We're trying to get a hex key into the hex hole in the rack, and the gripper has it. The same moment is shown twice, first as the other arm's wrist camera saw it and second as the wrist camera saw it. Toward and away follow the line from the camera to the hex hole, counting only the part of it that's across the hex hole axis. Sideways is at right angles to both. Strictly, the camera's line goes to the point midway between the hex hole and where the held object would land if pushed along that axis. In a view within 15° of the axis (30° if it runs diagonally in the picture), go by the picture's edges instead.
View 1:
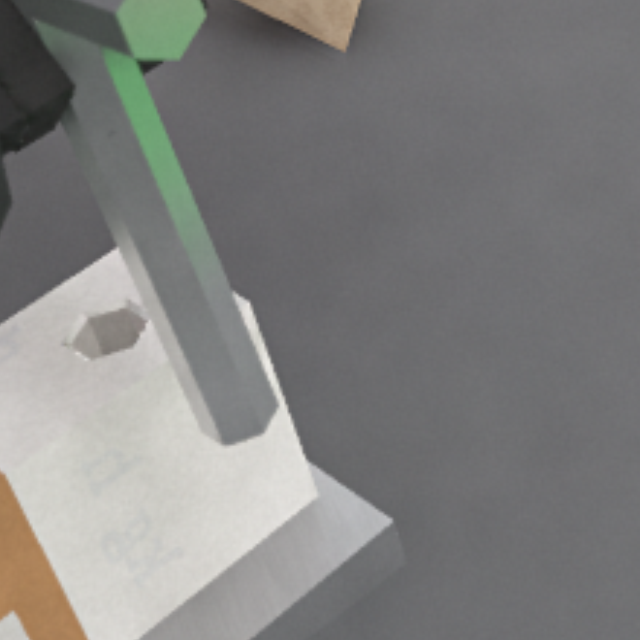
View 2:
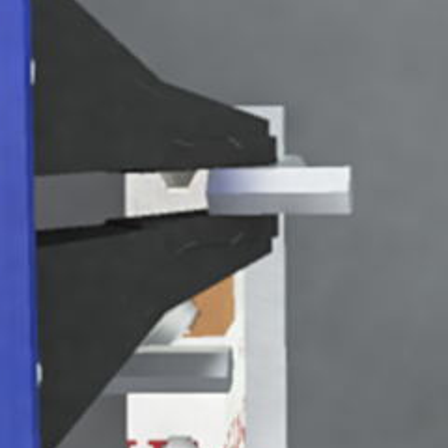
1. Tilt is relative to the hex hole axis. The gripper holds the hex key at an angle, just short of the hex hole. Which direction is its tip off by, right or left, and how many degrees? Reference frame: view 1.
Right, 2 degrees
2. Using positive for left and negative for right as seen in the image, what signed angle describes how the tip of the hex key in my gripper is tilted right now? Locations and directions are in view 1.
-2°
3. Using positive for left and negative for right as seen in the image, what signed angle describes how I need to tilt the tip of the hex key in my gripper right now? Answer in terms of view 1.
2°
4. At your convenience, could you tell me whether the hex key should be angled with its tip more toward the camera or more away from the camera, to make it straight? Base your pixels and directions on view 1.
Away
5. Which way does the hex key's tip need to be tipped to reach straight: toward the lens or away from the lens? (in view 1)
Away from the lens, by 5°.
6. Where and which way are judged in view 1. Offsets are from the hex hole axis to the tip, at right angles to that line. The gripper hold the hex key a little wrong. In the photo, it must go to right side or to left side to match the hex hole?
Left side
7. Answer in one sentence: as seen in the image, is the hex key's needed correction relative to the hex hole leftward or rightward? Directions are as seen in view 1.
Its needed correction is leftward.
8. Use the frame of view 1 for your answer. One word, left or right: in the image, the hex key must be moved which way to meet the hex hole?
left
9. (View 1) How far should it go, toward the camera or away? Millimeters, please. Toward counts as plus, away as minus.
-24 mm
